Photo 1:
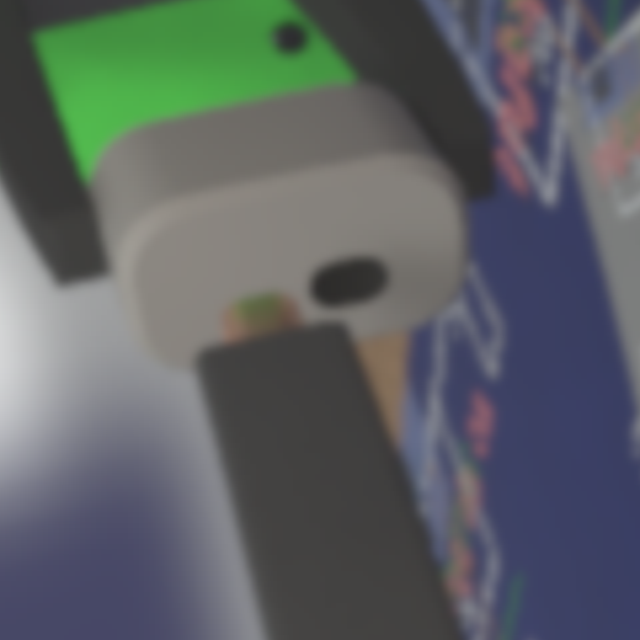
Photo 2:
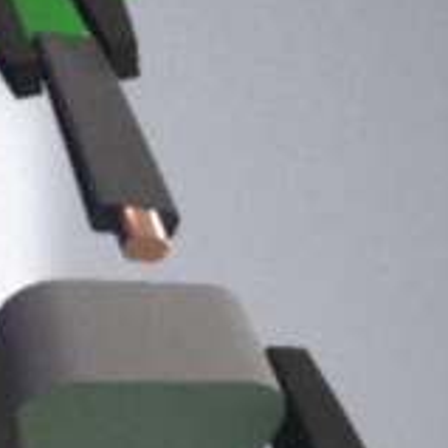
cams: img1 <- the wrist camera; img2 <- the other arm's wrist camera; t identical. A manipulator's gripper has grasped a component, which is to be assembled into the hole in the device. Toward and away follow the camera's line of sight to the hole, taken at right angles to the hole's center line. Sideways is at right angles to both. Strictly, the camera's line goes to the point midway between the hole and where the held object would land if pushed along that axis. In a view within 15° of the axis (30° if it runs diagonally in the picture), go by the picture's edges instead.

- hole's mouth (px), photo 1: (348, 282)
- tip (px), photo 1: (259, 315)
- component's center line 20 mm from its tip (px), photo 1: (312, 472)
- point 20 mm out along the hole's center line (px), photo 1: (417, 416)
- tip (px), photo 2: (145, 249)
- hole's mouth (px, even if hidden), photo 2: (79, 344)
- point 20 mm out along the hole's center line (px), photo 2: (48, 238)
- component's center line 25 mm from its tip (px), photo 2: (106, 144)
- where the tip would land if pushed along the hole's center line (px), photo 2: (169, 309)
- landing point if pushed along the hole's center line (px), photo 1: (229, 247)
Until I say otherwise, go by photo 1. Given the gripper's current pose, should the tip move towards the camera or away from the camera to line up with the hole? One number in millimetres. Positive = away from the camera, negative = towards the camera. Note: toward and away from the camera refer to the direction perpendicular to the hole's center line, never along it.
8.5
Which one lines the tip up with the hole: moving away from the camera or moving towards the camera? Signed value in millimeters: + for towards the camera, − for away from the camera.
-8.5
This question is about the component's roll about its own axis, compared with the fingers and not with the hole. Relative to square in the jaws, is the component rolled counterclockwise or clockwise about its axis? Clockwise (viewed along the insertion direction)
counterclockwise
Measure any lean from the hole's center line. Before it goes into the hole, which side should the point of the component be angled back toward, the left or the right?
It should be angled back toward the left.
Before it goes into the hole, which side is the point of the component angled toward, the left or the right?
It's angled toward the right.
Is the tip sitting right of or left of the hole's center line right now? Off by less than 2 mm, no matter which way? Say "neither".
left
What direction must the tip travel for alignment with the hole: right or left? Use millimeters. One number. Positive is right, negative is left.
8.1
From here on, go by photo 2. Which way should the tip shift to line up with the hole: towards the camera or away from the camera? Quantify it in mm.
0.8 mm away
